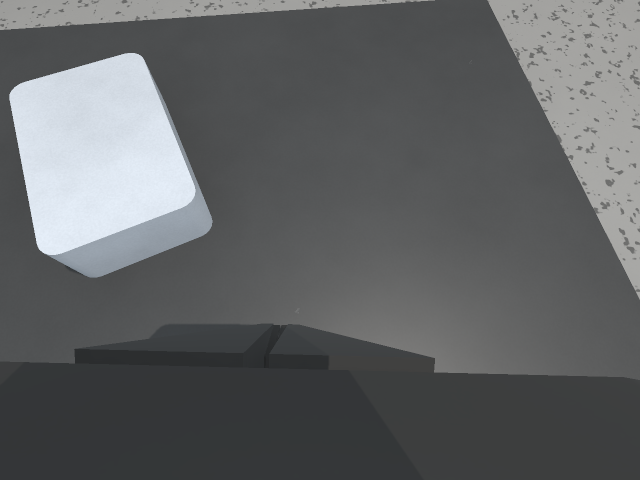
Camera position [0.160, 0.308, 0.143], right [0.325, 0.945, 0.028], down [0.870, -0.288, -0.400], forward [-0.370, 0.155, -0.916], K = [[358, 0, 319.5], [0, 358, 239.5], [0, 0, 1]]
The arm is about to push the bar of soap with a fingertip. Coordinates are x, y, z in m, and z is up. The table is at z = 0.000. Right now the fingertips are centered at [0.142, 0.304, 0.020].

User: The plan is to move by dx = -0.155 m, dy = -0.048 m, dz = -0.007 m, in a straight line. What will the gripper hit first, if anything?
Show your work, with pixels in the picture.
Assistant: Path of the gripper's tip: [280, 343] to [95, 67]
Height above the table: 0.020 m to 0.014 m
After 0.054 m, a finger hits the bar of soap at [182, 208].
Answer: The bar of soap
